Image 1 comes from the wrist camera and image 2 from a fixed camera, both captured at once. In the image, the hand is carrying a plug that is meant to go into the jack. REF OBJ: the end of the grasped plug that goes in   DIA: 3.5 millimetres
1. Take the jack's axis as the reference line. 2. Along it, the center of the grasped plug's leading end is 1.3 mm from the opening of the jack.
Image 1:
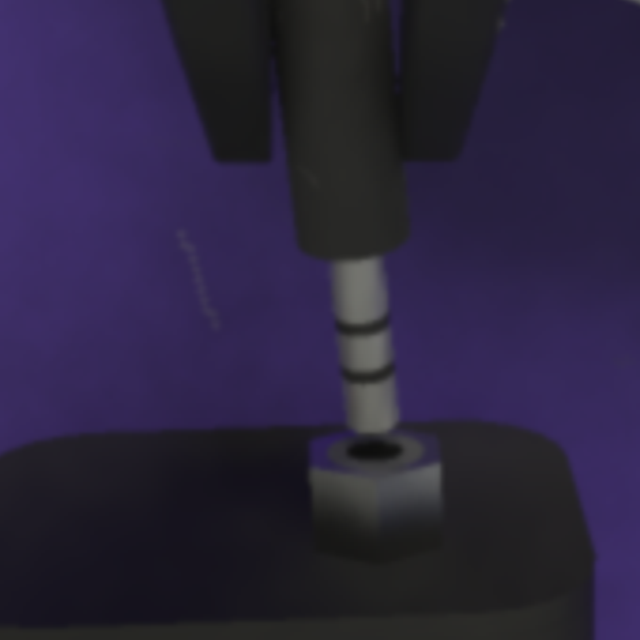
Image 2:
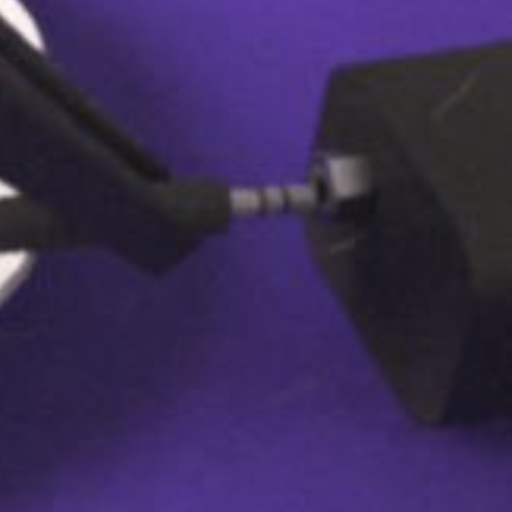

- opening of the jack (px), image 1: (375, 451)
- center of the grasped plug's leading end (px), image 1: (373, 426)
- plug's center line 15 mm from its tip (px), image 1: (351, 221)
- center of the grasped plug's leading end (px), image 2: (310, 197)
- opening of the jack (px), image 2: (321, 189)
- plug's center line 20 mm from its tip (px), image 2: (176, 209)
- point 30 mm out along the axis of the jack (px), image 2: (104, 226)
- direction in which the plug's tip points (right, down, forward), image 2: [0.87, -0.04, 0.48]
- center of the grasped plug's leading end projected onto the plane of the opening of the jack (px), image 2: (320, 196)
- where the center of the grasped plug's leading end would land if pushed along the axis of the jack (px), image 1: (374, 445)
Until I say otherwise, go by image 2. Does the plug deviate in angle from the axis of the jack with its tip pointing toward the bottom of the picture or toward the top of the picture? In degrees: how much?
4° down
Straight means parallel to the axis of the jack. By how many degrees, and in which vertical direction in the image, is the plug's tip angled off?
4° down
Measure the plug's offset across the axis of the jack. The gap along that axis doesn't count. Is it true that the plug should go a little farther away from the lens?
No
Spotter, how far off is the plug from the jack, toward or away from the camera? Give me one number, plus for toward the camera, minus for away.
-0.8 mm
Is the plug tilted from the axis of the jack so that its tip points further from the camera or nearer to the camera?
further
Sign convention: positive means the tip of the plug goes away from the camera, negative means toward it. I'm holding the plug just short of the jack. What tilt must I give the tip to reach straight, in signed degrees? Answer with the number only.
-9
